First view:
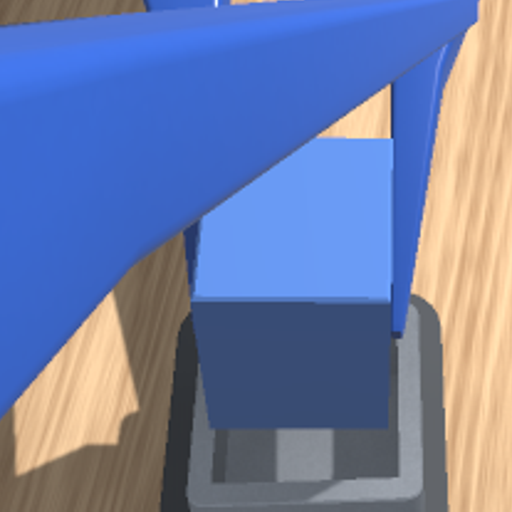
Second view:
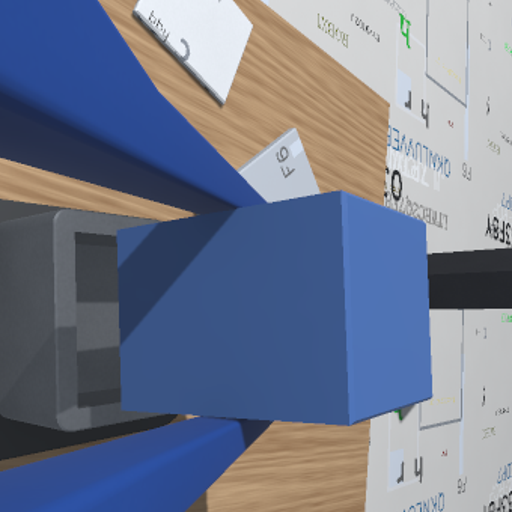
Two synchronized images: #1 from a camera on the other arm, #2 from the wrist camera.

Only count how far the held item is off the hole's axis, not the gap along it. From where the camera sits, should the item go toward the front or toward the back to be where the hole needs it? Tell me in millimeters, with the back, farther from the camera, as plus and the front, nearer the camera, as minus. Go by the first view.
-2.4 mm
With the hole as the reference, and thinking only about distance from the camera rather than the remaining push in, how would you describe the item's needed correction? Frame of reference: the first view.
Closer to the camera
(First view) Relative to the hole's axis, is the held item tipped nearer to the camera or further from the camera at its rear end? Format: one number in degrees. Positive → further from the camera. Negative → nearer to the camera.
-6
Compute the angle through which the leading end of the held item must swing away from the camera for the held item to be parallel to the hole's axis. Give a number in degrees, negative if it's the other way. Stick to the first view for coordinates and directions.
-6
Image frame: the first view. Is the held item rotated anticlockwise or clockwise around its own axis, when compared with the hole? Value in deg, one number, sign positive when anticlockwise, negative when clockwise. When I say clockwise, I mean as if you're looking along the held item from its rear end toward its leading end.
-1
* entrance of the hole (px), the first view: (307, 398)
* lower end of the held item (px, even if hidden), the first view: (303, 349)
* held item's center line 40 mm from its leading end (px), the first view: (297, 241)
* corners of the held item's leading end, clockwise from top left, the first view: (226, 276), (386, 277), (384, 427), (213, 427)
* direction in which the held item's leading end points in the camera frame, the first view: [-0.04, 0.68, 0.73]
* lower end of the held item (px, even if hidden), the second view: (178, 319)
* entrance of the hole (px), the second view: (147, 318)
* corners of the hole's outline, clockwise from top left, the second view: (74, 231), (203, 244), (206, 388), (77, 408)
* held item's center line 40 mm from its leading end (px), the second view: (348, 311)
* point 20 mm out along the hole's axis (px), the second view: (208, 318)
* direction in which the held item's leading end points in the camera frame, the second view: [-0.83, 0.04, 0.56]
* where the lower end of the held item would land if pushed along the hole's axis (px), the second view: (138, 319)
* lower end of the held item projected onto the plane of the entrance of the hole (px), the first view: (307, 388)
